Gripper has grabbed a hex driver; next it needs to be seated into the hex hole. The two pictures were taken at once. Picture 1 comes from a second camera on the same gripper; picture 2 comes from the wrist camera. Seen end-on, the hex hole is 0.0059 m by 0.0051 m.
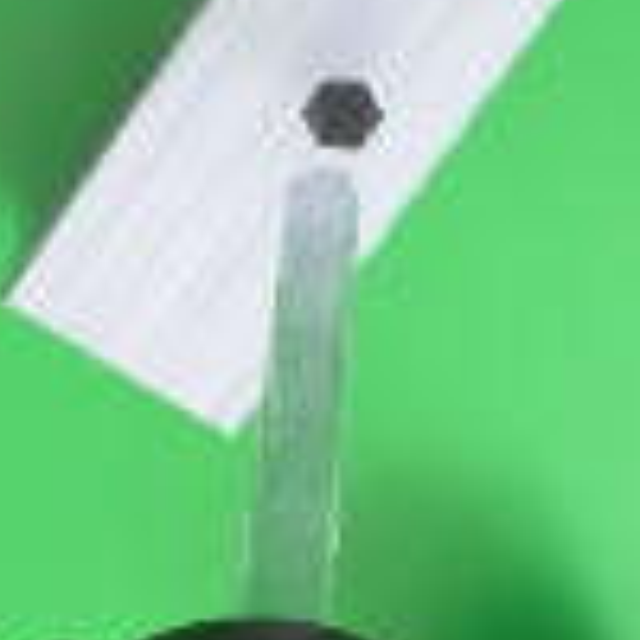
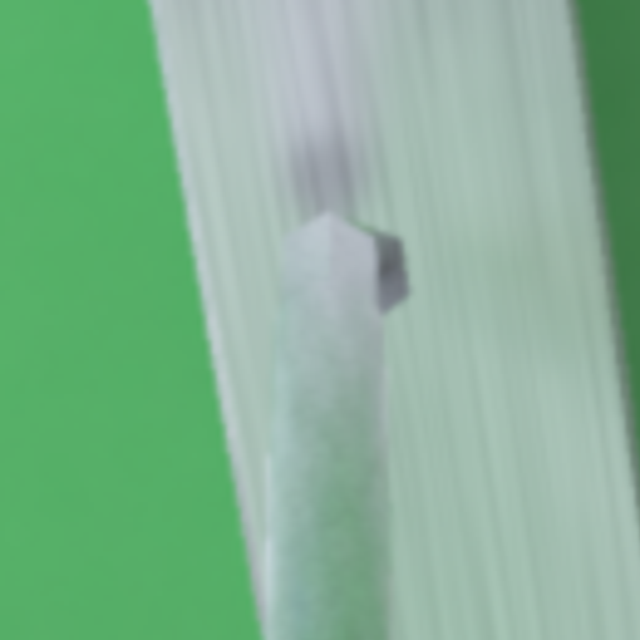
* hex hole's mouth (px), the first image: (342,114)
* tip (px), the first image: (324,194)
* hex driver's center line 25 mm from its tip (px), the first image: (307,366)
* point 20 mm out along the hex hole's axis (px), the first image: (330,239)
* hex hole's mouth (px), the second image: (355,274)
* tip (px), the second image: (328,261)
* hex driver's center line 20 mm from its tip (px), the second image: (328,409)
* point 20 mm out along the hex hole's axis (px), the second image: (358,419)
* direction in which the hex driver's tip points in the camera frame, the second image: [0.00, -0.41, 0.91]
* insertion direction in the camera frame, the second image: [0.00, -0.41, 0.91]
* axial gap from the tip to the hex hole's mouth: 6.5 mm
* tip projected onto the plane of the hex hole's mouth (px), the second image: (328,217)
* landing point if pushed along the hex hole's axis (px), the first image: (328,155)
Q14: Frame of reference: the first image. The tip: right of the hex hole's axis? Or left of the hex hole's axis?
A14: left
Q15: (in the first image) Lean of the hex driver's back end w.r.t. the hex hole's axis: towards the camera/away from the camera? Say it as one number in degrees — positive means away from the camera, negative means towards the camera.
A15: 0
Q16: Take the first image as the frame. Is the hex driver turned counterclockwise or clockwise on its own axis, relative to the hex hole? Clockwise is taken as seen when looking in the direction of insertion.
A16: clockwise
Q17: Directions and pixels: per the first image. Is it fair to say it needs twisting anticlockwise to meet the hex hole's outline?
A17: Yes
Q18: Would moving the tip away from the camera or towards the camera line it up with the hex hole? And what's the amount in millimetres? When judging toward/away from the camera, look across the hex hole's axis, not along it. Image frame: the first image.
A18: 3.1 mm towards
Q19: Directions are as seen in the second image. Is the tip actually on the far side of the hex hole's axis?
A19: no
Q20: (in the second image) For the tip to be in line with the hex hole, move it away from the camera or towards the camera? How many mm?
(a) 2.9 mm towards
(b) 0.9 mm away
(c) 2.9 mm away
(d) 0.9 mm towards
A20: c
